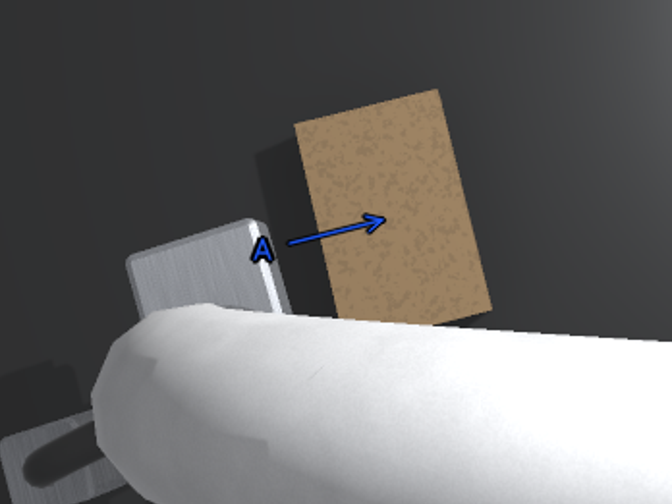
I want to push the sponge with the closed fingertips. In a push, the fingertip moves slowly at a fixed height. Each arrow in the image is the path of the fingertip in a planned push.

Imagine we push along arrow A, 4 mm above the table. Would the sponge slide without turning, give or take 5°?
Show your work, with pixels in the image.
The push goes from (289, 243) to (382, 220).
In the image, it goes mostly right.
The center of mass is at (394, 218).
The push's line passes through the center of mass.
Pushing right, through the center of mass, slides it with almost no turn.
Answer: Yes.
